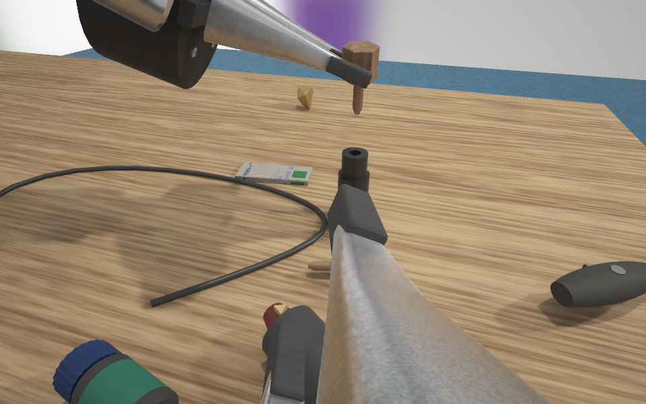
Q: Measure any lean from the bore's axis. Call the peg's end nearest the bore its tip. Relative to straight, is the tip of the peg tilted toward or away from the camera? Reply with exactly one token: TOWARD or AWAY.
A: AWAY
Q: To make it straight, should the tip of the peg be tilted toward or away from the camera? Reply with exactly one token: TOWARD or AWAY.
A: TOWARD
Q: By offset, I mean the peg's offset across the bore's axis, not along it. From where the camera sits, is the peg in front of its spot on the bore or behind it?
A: in front
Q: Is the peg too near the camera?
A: Yes
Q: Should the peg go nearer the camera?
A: No
